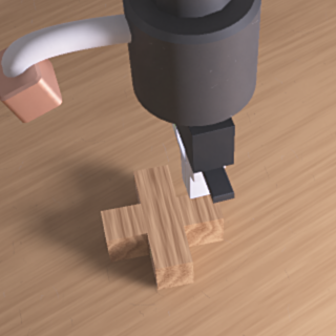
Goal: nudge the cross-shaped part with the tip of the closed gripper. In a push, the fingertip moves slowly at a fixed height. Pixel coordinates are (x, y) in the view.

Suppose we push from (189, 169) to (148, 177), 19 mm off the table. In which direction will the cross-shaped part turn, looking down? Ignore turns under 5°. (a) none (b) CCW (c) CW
b
